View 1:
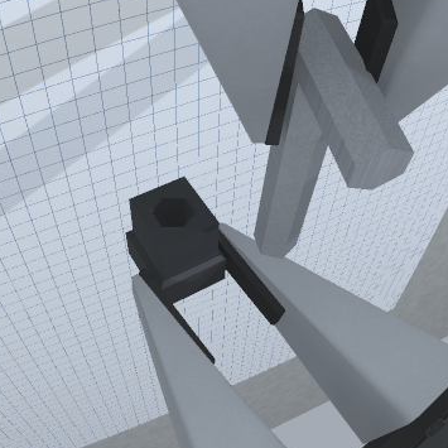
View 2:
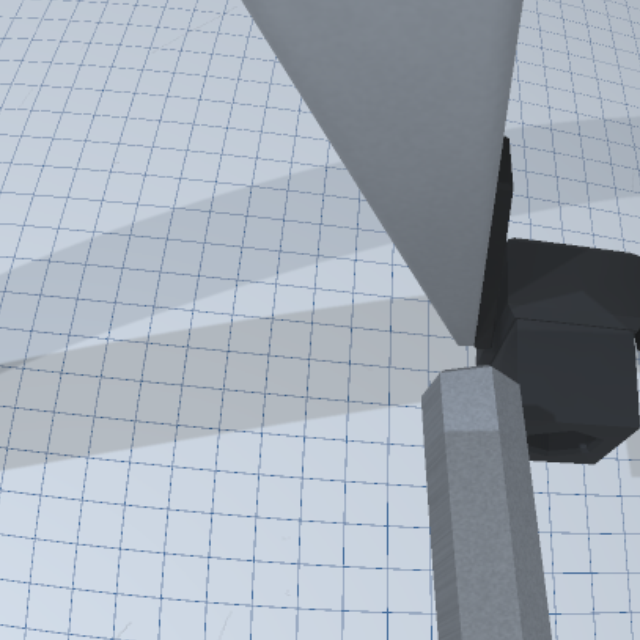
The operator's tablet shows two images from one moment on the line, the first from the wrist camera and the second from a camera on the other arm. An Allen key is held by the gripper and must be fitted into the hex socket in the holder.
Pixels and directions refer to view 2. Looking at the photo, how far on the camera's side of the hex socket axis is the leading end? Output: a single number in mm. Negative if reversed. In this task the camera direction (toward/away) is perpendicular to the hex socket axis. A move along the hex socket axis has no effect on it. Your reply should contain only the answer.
22.7
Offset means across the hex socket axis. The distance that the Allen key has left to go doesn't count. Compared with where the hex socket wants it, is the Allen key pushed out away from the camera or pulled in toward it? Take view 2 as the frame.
Pulled in
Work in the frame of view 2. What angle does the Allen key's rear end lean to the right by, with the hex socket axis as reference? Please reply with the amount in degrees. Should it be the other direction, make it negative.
6
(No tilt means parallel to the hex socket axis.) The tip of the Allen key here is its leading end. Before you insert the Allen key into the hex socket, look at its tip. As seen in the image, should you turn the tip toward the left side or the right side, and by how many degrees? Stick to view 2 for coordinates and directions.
The right side, 6 degrees
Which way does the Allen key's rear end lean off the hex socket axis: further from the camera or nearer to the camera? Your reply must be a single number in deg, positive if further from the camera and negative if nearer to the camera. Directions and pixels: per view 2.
-7
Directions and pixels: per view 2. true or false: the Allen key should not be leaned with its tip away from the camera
true
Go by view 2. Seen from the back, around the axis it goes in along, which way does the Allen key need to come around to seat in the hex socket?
Counterclockwise
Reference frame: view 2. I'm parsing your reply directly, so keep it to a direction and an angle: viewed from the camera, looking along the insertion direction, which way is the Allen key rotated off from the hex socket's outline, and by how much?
clockwise 14°
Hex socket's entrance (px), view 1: x=173, y=210
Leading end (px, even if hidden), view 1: x=274, y=241
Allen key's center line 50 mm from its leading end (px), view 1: x=310, y=97
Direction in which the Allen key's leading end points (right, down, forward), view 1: [-0.08, 0.56, 0.83]
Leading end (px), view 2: x=469, y=385
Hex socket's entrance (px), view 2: x=559, y=444
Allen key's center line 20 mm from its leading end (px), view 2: x=489, y=583
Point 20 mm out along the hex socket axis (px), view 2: x=562, y=603
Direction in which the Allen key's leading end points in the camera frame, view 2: [-0.09, -0.86, 0.51]
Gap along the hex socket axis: 0.8 mm
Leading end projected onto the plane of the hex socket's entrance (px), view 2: x=469, y=378
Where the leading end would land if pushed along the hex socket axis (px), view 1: x=274, y=243
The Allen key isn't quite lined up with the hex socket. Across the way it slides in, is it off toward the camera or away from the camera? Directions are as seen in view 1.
toward
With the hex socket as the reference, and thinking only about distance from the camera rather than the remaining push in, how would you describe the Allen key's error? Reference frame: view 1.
Closer to the camera than the target
